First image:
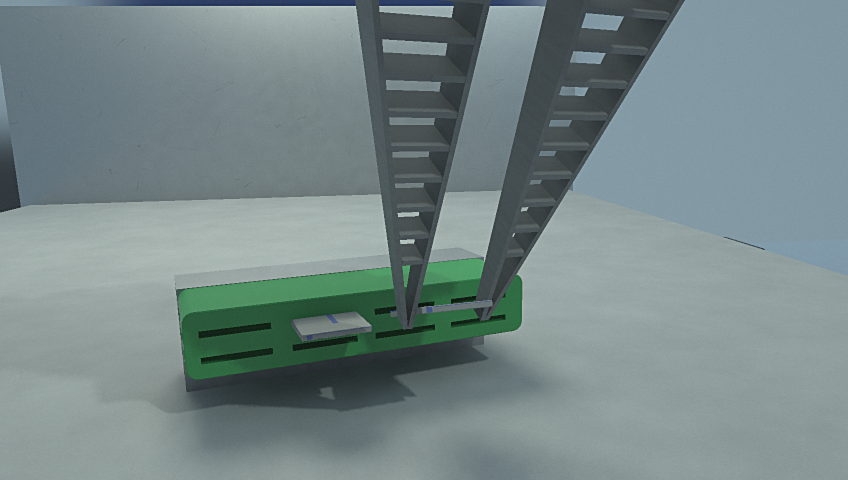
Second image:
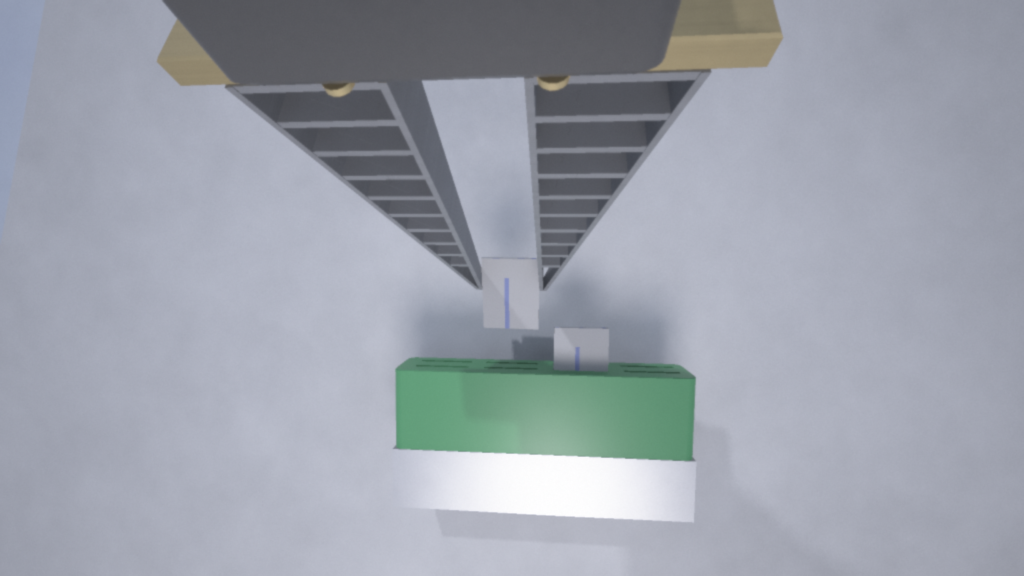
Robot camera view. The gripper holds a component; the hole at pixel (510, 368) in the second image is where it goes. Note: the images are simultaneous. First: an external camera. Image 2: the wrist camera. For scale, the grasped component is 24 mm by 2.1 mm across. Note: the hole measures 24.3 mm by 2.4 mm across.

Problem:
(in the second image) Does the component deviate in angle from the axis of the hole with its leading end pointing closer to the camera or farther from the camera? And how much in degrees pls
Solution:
farther, 17°
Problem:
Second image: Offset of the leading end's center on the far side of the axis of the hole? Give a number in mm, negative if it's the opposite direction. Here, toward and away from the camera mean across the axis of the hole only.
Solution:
-4
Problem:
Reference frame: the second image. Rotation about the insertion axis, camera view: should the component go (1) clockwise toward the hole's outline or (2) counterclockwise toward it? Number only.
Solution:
2
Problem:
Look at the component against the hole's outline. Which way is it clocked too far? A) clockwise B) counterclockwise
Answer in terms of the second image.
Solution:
A
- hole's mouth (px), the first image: (405, 307)
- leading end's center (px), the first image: (422, 310)
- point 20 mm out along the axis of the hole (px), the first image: (424, 321)
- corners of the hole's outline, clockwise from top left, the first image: (374, 308), (434, 301), (434, 307), (374, 315)
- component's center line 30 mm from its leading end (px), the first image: (455, 307)
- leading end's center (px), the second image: (511, 327)
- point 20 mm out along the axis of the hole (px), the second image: (511, 324)
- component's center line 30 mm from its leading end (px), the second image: (510, 262)
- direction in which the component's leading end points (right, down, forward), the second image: [0.01, 0.93, 0.36]
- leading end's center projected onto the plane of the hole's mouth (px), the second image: (510, 370)
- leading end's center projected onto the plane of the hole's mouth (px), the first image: (403, 298)
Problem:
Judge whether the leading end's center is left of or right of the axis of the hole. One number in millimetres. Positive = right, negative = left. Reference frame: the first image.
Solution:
0
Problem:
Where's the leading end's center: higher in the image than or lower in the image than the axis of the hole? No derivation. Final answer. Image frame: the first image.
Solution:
higher
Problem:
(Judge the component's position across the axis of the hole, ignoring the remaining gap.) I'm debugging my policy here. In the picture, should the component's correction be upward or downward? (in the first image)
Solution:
Downward
